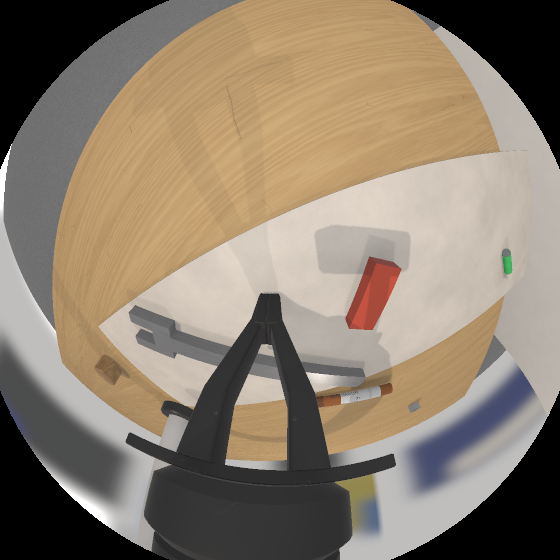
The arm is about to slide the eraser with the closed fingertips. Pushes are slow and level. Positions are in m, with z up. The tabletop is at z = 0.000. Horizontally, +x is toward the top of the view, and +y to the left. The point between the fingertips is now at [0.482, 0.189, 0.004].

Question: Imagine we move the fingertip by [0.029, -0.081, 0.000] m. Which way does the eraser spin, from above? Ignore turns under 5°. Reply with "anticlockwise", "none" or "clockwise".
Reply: clockwise
